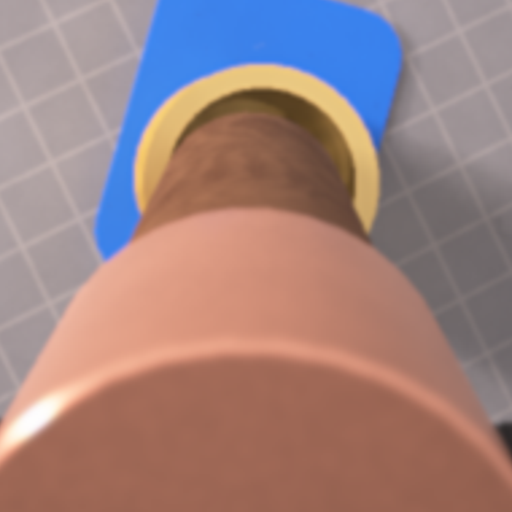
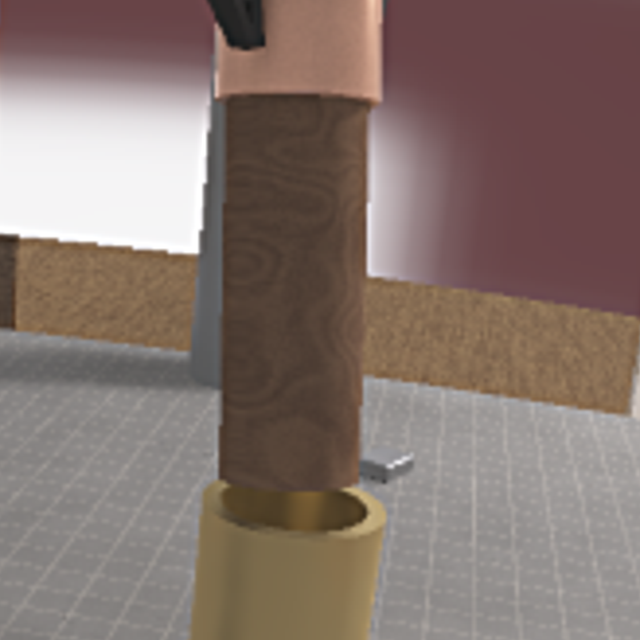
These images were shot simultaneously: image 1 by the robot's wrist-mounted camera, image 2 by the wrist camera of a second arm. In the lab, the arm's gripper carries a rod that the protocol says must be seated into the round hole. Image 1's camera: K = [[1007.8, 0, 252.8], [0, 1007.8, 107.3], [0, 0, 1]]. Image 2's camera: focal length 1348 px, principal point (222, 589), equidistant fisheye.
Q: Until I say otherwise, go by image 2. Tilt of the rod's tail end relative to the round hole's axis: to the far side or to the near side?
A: Far side

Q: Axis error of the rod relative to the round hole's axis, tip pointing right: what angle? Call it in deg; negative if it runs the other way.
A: 5

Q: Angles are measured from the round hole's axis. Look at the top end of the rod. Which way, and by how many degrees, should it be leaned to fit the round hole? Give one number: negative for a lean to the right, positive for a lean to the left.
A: -5°

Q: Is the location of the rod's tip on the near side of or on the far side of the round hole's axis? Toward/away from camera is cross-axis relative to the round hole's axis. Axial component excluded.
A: Far side

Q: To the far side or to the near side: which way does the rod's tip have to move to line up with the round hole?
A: Near side

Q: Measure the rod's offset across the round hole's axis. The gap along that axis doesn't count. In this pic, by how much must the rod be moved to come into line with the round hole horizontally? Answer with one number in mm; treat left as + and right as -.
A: -1.8 mm

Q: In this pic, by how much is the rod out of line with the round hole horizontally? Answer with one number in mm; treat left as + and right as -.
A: +1.8 mm
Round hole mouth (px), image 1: (262, 182)
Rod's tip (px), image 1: (251, 204)
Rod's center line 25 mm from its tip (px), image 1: (250, 241)
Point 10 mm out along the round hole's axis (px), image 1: (269, 184)
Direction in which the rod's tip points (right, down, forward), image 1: [0.00, -0.12, 0.99]
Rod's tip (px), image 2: (289, 479)
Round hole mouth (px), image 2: (294, 503)
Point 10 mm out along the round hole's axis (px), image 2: (299, 460)
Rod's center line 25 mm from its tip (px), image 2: (291, 366)
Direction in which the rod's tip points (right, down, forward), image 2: [-0.02, 0.97, 0.25]
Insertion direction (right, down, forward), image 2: [-0.09, 0.91, 0.41]
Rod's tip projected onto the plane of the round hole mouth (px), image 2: (287, 496)
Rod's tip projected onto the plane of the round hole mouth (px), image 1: (248, 203)
